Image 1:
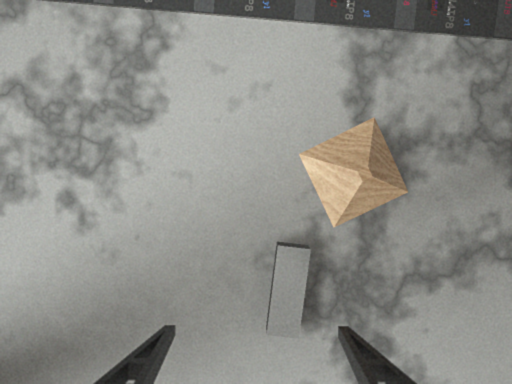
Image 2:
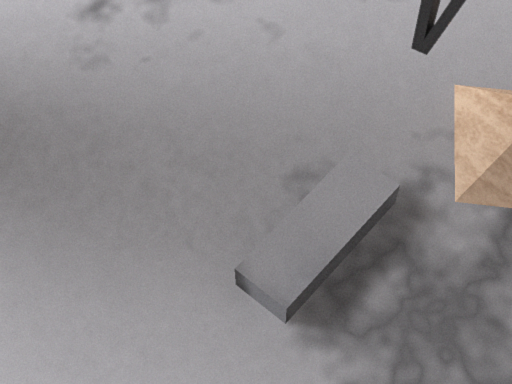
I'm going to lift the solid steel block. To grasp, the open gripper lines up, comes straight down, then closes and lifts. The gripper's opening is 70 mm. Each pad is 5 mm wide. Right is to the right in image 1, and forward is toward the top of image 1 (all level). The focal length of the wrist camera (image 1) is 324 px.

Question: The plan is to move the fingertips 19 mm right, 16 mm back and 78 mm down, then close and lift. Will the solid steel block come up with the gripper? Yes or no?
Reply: No

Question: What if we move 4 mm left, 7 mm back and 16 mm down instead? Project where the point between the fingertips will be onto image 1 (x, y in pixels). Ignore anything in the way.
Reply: [248, 327]

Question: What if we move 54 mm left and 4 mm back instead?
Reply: [132, 340]

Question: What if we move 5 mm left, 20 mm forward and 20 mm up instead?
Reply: [242, 306]

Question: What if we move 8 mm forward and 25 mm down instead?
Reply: [256, 291]

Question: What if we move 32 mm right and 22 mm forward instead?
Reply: [332, 280]

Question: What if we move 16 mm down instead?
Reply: [256, 313]
